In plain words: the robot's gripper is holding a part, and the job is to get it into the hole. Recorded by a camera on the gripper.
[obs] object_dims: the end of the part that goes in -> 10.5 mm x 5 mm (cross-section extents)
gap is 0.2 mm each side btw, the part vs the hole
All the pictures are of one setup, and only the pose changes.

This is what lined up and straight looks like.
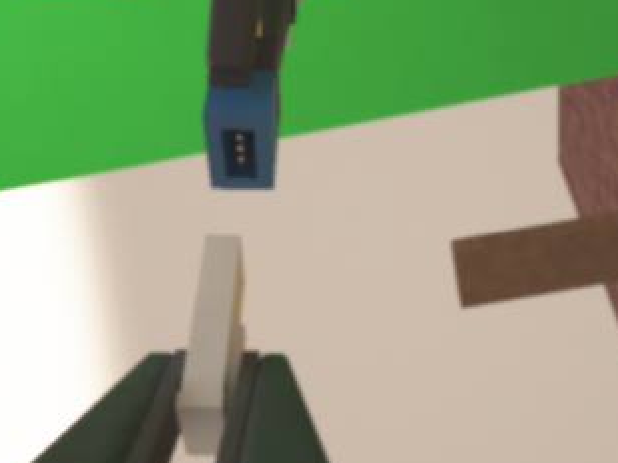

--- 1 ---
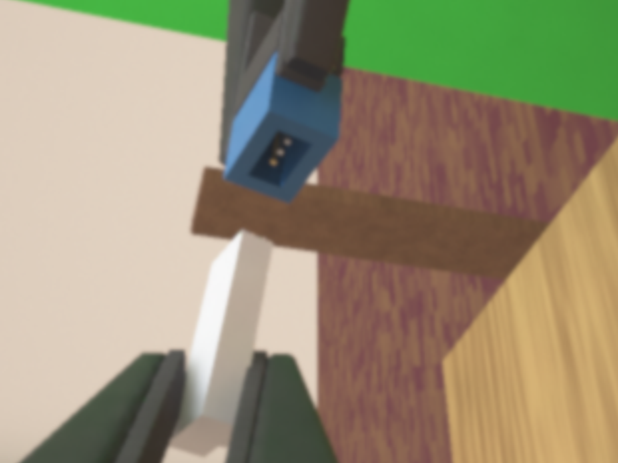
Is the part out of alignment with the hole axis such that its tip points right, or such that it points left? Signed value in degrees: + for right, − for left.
+3
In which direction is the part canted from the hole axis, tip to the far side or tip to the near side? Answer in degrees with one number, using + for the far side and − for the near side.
-1
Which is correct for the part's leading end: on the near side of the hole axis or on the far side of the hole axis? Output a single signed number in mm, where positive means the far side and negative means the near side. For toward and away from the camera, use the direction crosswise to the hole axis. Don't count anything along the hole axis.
+10
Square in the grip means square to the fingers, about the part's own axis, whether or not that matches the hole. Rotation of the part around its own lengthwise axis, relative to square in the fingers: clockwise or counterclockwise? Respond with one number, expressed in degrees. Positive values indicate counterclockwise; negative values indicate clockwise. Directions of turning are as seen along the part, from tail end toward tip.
-29

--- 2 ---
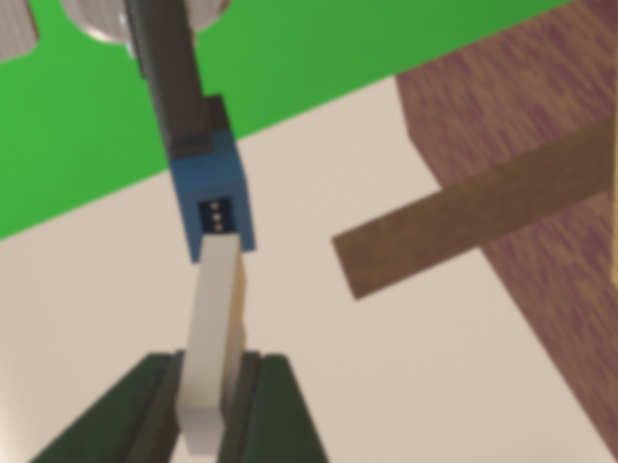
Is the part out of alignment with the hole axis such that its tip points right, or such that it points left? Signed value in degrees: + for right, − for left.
+16
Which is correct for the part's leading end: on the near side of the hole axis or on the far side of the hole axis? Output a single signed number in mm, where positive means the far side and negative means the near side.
-3
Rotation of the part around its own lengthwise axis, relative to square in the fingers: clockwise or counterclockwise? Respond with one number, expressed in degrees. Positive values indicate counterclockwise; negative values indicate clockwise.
+3

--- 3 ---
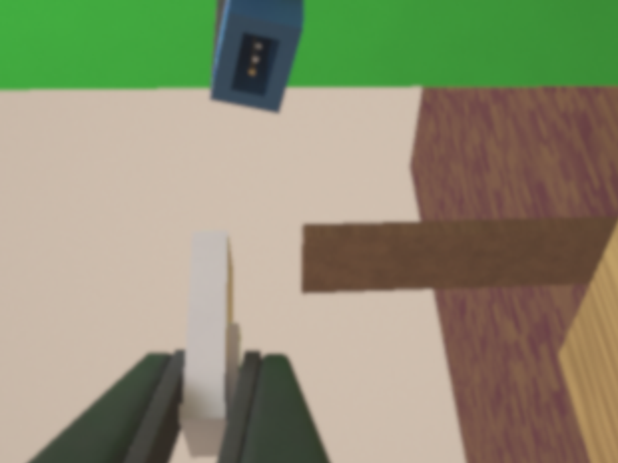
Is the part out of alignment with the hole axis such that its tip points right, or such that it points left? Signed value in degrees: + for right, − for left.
-4
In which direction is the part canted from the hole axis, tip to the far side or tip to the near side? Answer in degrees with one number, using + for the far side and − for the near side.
-5
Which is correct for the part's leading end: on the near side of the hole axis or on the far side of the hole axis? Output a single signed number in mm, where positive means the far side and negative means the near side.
+18
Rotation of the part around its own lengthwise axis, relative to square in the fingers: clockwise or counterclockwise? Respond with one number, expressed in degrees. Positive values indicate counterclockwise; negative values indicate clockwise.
0

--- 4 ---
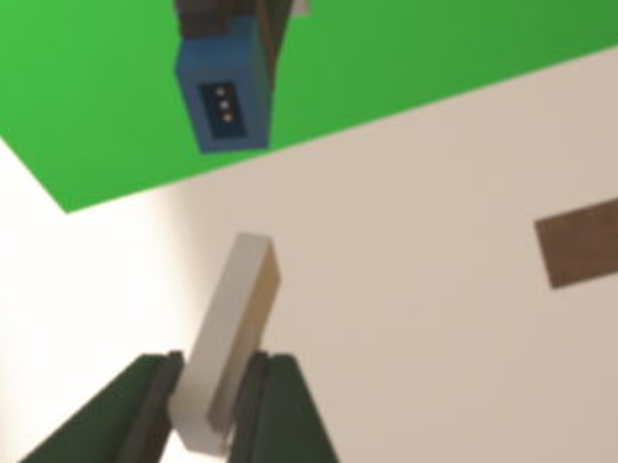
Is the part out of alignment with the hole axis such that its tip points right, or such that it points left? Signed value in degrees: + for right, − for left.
+12
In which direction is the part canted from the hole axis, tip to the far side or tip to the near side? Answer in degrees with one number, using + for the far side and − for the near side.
-7
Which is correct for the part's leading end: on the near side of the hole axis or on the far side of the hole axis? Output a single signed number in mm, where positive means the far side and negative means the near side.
+11
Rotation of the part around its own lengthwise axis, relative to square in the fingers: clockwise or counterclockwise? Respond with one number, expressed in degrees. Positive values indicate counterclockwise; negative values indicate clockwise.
+6

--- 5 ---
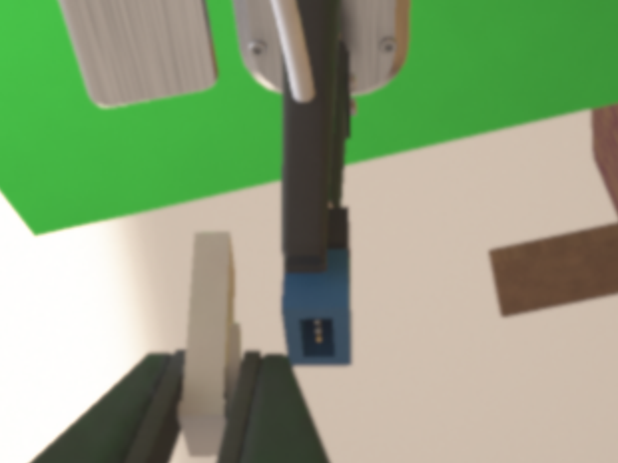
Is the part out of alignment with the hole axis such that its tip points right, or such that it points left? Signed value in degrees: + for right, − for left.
-4
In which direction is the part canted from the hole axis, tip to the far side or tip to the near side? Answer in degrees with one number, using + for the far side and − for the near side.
-4
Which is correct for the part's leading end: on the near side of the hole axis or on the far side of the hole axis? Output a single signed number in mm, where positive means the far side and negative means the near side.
-21
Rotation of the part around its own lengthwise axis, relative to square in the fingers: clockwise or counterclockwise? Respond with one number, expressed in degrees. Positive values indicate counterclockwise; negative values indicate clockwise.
0

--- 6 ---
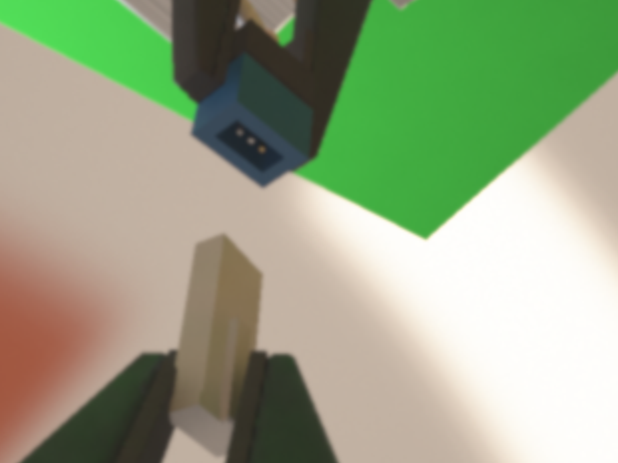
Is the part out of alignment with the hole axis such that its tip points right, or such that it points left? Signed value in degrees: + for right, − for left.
-1
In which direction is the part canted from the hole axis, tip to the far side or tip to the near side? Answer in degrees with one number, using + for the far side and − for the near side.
+2
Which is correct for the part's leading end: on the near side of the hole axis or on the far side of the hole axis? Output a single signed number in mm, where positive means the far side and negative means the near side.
+2
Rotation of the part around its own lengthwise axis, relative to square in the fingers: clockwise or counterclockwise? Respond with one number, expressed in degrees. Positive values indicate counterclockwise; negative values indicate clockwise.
+29
